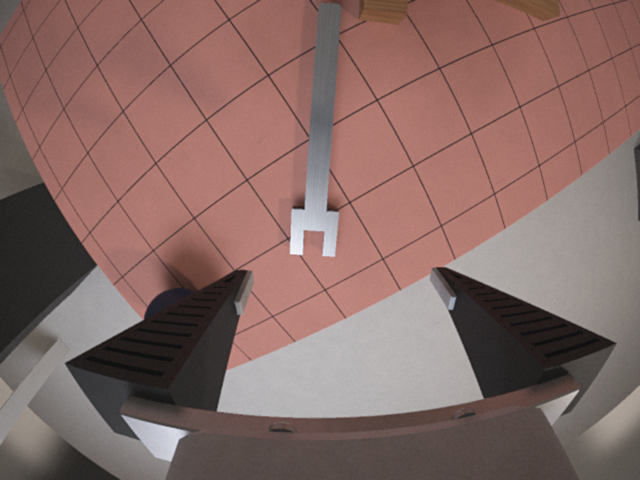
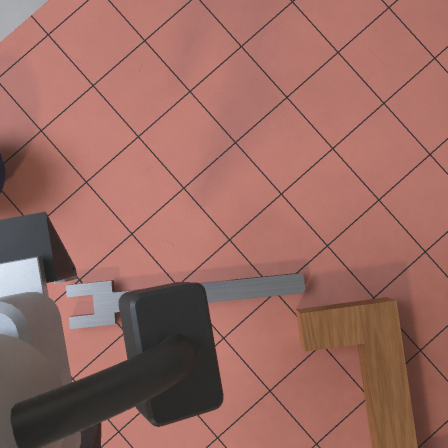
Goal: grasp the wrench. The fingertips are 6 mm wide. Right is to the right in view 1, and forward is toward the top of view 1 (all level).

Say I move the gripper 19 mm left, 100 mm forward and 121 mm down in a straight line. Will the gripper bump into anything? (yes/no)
yes
